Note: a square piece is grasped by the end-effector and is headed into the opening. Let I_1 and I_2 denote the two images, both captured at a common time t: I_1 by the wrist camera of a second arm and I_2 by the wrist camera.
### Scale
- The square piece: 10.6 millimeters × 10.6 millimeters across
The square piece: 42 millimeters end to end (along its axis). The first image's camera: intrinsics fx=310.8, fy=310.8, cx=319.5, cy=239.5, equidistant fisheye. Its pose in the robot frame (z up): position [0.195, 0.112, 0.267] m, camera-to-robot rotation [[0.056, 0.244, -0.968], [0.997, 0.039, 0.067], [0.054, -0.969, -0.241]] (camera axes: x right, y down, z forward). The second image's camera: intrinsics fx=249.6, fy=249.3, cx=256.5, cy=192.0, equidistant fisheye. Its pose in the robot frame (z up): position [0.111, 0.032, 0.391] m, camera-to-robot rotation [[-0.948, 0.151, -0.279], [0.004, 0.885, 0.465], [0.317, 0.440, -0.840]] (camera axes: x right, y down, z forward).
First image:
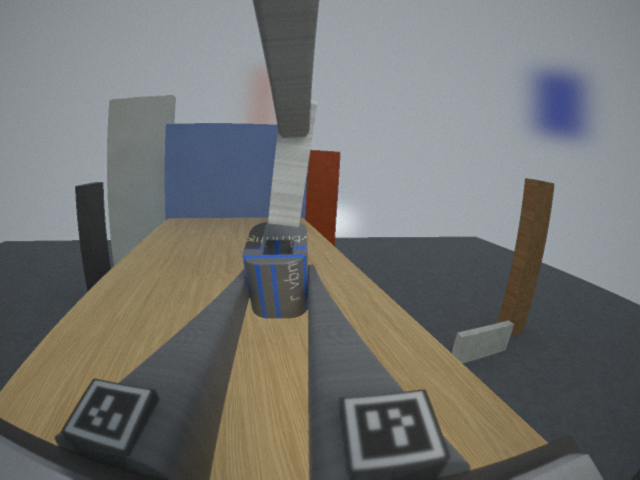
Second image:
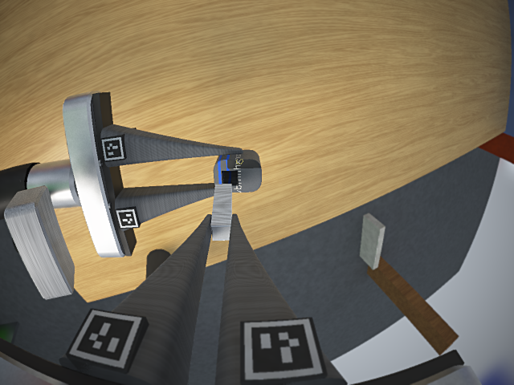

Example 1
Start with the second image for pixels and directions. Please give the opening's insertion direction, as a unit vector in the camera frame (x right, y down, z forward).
[-0.04, -0.40, 0.92]

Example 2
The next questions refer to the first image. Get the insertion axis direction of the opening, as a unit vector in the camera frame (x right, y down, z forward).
[0.01, 0.86, 0.50]

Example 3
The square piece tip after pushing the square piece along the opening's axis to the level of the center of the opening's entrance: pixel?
(286, 251)

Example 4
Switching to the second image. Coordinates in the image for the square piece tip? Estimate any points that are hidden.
(223, 190)

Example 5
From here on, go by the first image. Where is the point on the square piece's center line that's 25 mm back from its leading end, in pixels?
(293, 151)

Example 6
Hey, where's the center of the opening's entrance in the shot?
(278, 246)

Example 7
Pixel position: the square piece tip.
(284, 220)

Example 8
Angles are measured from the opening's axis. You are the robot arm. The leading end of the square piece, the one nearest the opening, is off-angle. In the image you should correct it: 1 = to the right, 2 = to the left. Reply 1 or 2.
1

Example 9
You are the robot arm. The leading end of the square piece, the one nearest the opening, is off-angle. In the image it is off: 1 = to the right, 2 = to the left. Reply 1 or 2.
2

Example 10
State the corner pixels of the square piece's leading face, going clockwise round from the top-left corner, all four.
(273, 213), (298, 216), (297, 227), (269, 224)

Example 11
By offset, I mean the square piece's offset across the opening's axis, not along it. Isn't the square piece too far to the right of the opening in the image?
Yes

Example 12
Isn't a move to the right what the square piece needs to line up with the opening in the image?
No

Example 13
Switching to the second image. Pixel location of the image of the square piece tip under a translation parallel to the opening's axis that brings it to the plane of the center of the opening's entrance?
(225, 183)

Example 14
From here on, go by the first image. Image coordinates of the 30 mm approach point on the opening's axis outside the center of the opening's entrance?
(273, 171)

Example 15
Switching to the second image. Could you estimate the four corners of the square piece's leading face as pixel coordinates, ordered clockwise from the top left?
(216, 184), (230, 184), (231, 196), (217, 196)

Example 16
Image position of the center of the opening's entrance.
(230, 178)

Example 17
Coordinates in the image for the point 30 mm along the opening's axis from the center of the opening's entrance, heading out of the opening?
(227, 196)

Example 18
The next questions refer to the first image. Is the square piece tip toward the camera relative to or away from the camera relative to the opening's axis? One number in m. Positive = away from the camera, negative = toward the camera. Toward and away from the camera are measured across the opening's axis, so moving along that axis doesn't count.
-0.0039

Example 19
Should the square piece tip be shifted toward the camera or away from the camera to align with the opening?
Away

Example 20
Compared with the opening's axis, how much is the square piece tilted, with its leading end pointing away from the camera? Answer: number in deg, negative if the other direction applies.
-1

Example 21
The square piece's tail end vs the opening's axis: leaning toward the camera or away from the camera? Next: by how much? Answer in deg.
Away, 1 deg

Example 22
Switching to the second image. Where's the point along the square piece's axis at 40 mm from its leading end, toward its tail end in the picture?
(221, 230)

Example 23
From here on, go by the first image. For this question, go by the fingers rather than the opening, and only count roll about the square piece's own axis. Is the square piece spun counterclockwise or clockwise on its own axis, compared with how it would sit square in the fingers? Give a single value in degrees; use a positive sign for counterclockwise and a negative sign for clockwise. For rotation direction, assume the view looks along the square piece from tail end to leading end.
-1

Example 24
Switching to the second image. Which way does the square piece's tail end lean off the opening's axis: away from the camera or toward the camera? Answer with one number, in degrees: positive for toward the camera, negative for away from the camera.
-9

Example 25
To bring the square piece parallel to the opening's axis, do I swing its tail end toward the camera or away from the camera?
Toward

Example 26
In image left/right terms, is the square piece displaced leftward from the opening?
Yes
